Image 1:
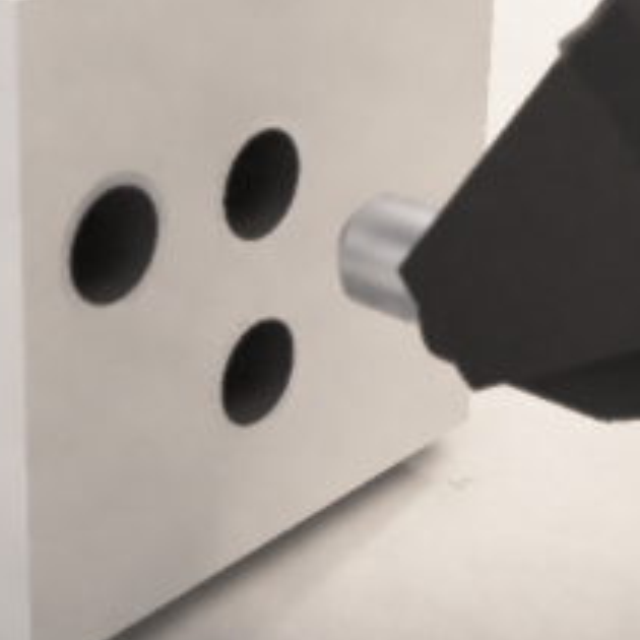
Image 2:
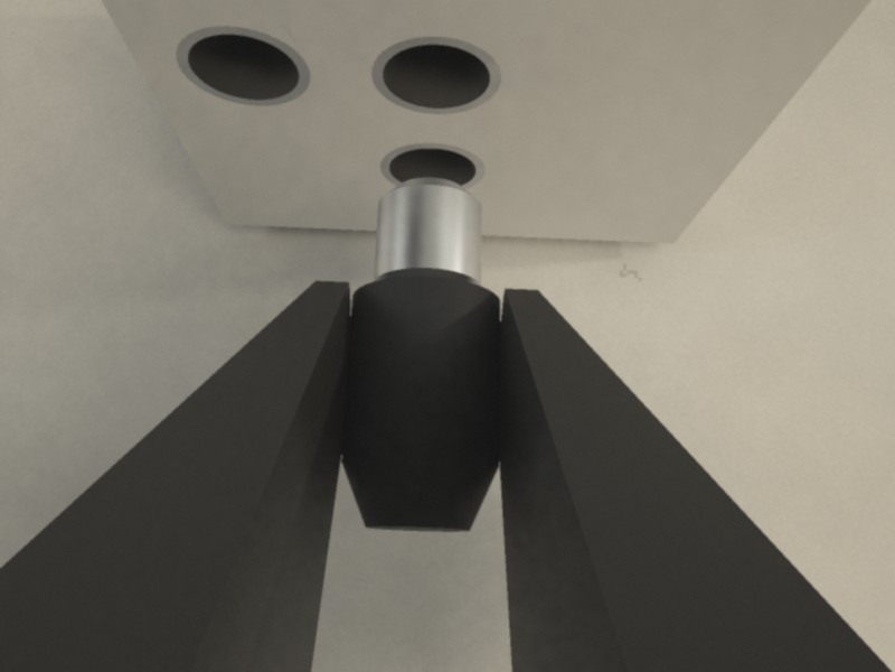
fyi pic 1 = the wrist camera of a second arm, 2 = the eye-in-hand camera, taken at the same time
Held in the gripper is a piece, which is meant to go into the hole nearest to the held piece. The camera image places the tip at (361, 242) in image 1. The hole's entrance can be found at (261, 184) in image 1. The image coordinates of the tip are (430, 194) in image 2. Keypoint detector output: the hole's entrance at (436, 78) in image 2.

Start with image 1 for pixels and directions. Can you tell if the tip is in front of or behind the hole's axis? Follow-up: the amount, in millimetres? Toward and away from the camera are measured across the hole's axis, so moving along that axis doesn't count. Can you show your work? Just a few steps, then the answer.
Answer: Image 1: tip at (361, 242), hole at (261, 184)
Image 2: tip at (430, 194), hole at (436, 78)
Let g be the gap along the axis, d the offset away from image 1's camera, and s the offset downward in image 1
s ≈ 2.5 mm
In image 1 it looks 12.4 mm out along the axis: 0.8 g + 0.6 d = 12.4
In image 2 it looks -0.1 mm across the axis (right is positive): 0.88 d - 0.47 s = -0.1
Solving: g = 14.6 mm, d = 1.2 mm
Answer: 1.2 mm behind
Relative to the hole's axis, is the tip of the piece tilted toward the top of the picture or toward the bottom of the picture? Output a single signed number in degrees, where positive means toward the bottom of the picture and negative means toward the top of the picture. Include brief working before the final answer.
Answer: Tip at (361, 242)
10 mm back along its center line: (436, 269)
If it were straight, that would be at (436, 269)
The difference has a component of 0.0 px toward the bottom of the picture
At about 9.42 px/mm, that's 0.0 / 9.42 = 0.0 mm
Its tail end leans asin(0.0 / 10) = 0° that way
Answer: 0
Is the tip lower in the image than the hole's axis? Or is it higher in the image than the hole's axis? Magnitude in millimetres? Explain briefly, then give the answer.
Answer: Tip at (361, 242), hole at (261, 184)
Gap along the axis ≈ 14.7 mm
Pushed straight in, it lands at (260, 207)
Its miss has a component of 21.9 px toward the bottom of the picture
Scale that way ≈ 8.72 px/mm
Offset = 21.9 / 8.72 = 2.5 mm
Answer: 2.5 mm lower
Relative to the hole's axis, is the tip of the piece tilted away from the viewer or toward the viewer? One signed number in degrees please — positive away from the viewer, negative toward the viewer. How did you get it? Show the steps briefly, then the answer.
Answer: If it were straight, the piece would be seen about 57° from end-on
It's seen about 57° from end-on
Its tail end leans 57 - 57 = 0°
Answer: 0
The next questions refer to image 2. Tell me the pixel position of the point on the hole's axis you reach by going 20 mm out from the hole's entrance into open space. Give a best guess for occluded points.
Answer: (430, 225)
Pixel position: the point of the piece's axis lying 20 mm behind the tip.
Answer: (424, 351)
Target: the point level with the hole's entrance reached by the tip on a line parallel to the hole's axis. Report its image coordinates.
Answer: (434, 90)
